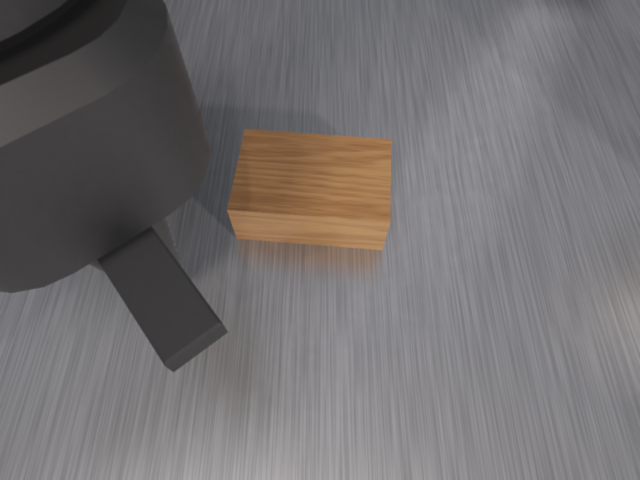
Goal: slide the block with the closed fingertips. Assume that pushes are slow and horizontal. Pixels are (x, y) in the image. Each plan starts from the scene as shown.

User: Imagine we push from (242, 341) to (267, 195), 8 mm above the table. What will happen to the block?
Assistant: It slides, and turns clockwise by about 35° (seen from above).

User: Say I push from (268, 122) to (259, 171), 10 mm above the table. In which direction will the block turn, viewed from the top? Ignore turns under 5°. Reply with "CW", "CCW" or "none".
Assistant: CCW

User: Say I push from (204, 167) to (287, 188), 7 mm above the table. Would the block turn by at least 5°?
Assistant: No.
